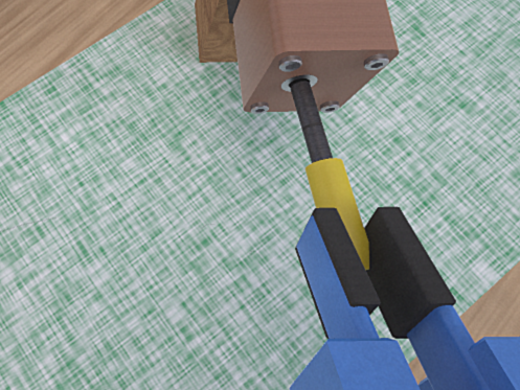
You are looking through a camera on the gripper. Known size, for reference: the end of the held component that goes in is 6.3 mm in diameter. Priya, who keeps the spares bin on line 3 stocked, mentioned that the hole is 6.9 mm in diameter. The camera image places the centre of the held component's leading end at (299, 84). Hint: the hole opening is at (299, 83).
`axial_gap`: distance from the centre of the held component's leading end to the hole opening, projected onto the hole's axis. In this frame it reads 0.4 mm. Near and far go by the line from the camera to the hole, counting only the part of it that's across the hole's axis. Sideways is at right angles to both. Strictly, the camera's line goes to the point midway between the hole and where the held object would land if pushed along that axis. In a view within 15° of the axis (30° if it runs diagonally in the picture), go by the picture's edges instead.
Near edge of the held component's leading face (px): (298, 81)
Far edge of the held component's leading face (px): (299, 87)
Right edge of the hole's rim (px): (310, 81)
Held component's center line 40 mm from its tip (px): (332, 195)
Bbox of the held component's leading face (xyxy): [292, 80, 306, 87]
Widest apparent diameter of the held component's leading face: 14 px
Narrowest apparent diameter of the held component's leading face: 6 px
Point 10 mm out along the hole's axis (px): (303, 109)
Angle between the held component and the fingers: 23 degrees
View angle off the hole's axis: 63 degrees
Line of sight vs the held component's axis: 63 degrees
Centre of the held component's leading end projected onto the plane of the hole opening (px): (299, 83)
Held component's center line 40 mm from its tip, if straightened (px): (318, 198)
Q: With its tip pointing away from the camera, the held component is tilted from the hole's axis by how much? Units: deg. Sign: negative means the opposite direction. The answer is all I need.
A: 1
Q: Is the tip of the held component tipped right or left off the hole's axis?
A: Left
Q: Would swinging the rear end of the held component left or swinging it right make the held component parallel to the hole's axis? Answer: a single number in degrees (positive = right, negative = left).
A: -6
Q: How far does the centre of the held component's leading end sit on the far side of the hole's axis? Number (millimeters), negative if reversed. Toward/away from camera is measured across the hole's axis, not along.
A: -0.1
